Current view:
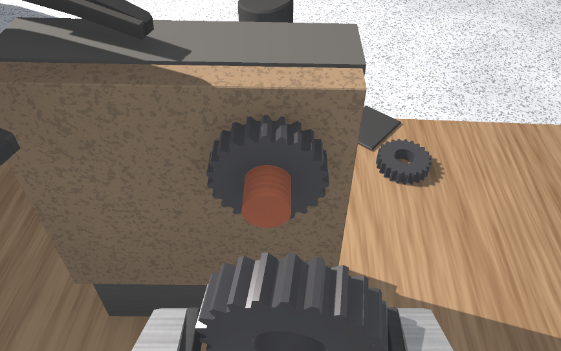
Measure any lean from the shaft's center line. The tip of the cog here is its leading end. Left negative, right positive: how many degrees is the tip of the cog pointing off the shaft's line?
7°
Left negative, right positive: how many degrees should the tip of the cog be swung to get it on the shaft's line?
-7°
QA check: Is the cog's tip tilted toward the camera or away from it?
The tip is tilted 3° toward the camera.
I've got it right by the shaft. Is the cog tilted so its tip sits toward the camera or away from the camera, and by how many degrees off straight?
Tip toward the camera, 3°
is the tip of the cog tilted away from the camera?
no
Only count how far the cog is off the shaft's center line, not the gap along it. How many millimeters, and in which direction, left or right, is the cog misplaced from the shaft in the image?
6.6 mm, right
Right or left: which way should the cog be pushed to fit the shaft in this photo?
It should be pushed to the left.
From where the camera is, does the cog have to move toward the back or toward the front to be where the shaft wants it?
back
